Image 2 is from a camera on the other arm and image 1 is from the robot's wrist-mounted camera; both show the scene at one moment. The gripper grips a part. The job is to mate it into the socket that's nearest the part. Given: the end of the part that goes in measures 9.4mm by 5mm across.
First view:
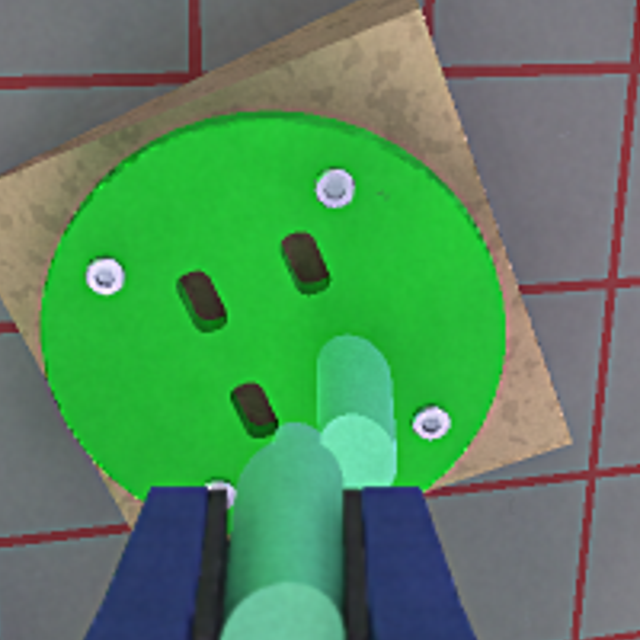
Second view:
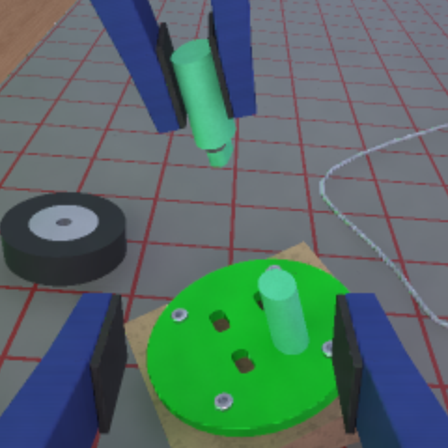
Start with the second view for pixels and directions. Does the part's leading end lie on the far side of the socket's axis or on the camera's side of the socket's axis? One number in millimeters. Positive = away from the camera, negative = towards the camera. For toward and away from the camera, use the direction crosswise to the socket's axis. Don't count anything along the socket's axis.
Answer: 1
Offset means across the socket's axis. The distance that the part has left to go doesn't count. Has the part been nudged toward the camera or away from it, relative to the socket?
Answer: Away from it
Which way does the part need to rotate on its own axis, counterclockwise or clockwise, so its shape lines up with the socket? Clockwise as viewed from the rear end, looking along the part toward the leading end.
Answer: counterclockwise
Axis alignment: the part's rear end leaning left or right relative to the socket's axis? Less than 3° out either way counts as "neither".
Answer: neither
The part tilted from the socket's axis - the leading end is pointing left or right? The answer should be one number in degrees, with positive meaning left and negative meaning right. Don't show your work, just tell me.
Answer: 0
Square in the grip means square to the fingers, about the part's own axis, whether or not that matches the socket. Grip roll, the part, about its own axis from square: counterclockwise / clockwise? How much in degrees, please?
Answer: clockwise, 16°
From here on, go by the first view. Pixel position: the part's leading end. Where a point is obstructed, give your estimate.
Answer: (290, 459)
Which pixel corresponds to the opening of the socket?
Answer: (305, 263)
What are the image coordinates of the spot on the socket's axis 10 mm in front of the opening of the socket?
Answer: (304, 292)
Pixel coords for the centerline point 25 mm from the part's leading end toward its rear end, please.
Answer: (283, 606)
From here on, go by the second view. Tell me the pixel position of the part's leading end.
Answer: (222, 157)
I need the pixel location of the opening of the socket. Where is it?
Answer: (264, 300)
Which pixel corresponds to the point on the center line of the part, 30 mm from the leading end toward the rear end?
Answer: (192, 53)
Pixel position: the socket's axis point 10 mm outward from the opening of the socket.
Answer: (258, 278)
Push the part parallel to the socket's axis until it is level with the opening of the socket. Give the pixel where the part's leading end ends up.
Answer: (261, 298)
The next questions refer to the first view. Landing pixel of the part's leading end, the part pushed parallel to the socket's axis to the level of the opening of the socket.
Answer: (298, 257)
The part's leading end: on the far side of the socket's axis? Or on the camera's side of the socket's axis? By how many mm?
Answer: camera's side, 1 mm
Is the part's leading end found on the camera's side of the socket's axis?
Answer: yes
